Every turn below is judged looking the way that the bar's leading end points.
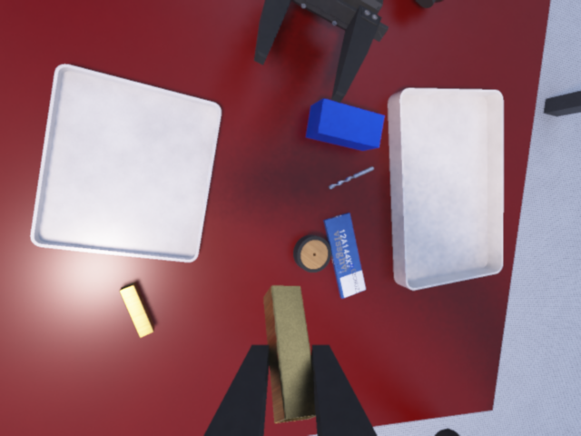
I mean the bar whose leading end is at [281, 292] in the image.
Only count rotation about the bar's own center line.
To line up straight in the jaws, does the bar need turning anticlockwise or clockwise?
Anticlockwise
